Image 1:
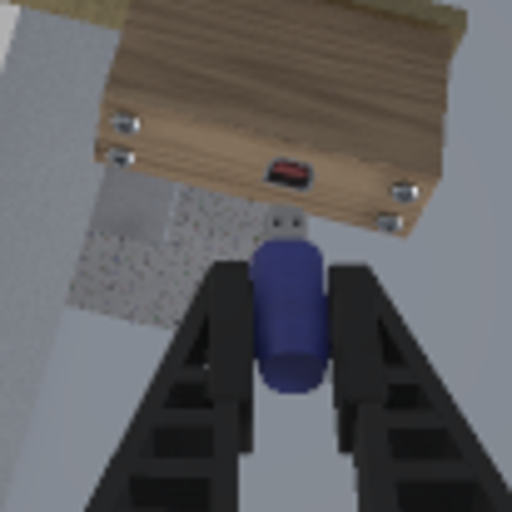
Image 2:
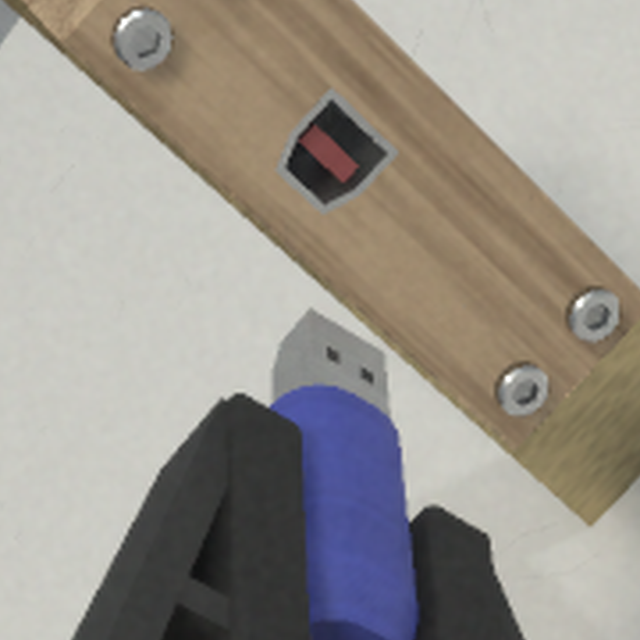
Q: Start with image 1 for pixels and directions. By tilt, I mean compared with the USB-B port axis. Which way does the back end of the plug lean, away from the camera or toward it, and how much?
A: Toward the camera, 19 degrees.

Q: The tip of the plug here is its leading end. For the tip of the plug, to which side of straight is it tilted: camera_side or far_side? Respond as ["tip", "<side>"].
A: ["tip", "far_side"]

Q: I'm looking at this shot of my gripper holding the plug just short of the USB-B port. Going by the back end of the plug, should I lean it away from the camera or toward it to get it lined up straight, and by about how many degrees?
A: Away from the camera, 19°

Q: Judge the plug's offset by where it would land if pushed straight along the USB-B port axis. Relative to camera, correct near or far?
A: Far

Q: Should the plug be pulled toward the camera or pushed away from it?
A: pushed

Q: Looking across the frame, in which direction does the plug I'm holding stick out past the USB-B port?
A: To the right.

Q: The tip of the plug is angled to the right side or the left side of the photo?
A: It is angled to the left side.

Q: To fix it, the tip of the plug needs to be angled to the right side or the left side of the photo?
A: It needs to be angled to the right side.

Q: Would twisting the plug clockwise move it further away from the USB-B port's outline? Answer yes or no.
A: No
